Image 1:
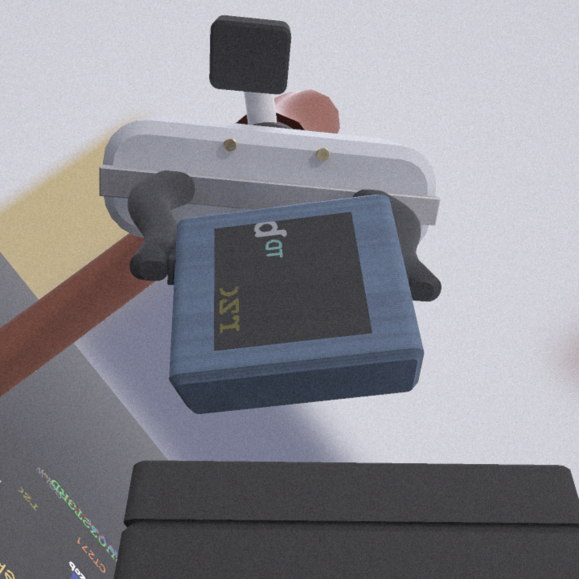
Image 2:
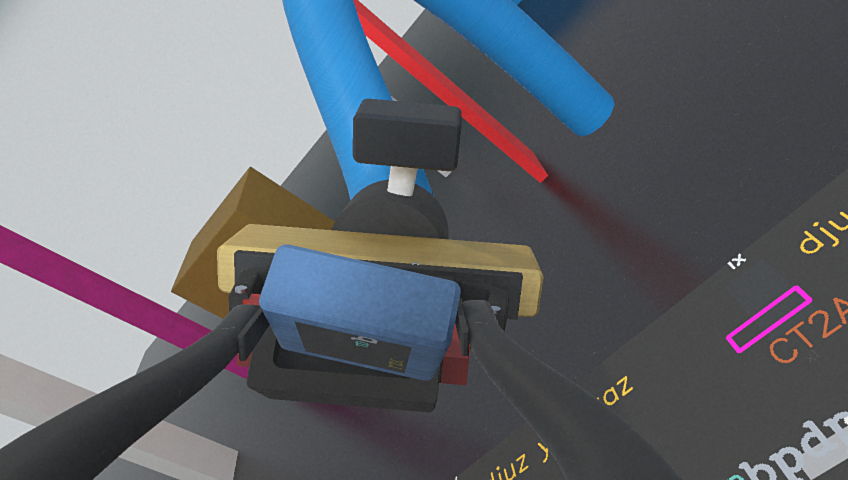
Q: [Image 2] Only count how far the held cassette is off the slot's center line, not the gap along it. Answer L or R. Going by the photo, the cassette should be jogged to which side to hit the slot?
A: L
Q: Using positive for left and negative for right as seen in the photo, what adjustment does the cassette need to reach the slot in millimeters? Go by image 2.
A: +6.6 mm
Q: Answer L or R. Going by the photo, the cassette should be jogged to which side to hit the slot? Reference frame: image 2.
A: L
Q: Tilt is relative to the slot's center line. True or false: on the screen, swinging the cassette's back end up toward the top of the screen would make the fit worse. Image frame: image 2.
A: True
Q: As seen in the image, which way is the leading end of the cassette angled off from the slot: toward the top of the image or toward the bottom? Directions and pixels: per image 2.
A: bottom
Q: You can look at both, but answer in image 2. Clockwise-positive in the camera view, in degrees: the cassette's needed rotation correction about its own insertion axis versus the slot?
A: -7°
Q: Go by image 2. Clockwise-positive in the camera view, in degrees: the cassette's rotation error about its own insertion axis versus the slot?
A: 7°
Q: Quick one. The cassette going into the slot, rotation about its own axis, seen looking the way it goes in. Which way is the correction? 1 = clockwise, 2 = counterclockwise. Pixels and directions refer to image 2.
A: 2
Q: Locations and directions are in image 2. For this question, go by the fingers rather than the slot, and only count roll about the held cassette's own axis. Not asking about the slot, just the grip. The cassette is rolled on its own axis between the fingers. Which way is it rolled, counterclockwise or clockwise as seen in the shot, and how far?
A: Clockwise, 13°
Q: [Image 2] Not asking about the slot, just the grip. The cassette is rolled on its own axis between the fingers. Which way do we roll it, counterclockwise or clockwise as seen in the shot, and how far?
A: Counterclockwise, 13°
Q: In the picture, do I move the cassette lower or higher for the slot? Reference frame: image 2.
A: Move it higher in the picture.
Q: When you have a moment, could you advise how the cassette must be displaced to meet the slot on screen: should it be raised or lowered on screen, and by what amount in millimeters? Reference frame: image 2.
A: Raised, 2.2 mm
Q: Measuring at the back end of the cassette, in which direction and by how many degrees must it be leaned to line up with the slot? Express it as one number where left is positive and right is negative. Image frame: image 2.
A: +5°
